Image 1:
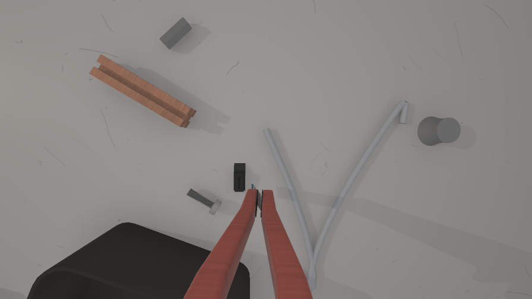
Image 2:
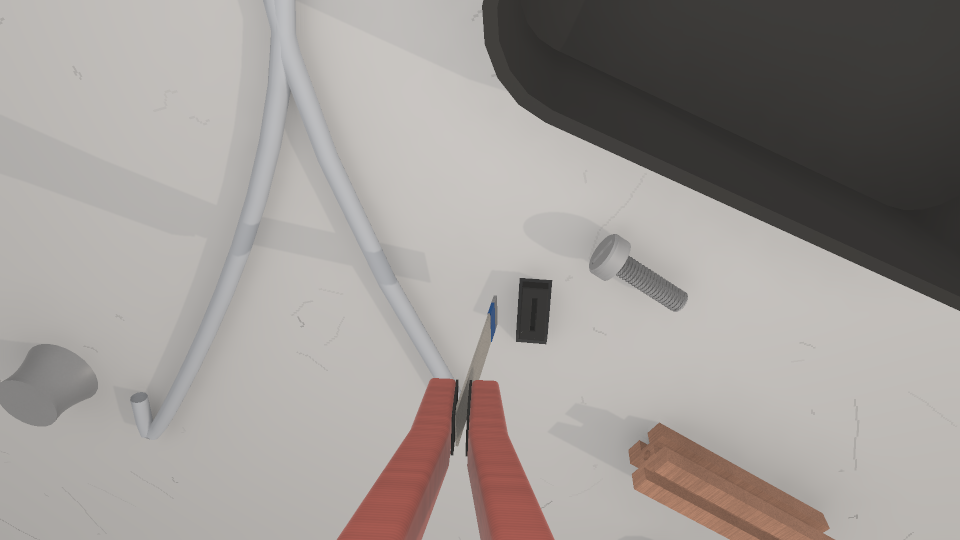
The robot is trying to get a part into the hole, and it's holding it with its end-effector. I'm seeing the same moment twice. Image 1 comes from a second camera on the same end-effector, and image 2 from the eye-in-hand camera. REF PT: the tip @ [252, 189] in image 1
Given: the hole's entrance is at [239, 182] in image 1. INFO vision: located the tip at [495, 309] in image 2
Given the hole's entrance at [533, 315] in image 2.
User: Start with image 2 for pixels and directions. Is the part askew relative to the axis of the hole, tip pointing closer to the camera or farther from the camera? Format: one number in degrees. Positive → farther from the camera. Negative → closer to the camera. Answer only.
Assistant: -15

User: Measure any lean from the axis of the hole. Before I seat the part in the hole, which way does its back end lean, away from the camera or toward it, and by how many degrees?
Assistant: Away from the camera, by 15 degrees.

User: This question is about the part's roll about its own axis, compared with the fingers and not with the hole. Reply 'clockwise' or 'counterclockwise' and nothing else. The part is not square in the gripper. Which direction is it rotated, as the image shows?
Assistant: counterclockwise

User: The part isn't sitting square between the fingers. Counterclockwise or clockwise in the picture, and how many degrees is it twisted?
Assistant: Counterclockwise, 4°

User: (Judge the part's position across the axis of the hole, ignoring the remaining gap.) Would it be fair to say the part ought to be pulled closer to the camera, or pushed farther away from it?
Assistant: pushed

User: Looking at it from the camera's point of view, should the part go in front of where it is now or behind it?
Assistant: behind

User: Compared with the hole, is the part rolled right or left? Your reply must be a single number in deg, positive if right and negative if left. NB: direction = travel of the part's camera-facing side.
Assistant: -2
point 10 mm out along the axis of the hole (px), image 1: [238, 187]
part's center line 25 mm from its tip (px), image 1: [255, 194]
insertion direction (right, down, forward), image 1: [-0.07, -0.23, 0.97]
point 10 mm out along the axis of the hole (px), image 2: [532, 326]
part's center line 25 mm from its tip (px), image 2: [479, 358]
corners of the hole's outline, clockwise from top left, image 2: [532, 298], [536, 298], [534, 331], [529, 330]
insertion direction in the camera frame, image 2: [0.11, -0.32, 0.94]
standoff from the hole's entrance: 7.4 mm
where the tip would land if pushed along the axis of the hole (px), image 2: [497, 301]
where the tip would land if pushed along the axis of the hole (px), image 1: [252, 186]

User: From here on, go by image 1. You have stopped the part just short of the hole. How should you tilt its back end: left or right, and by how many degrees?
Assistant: Left, 6°

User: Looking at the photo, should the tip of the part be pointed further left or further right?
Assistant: It should be pointed further right.
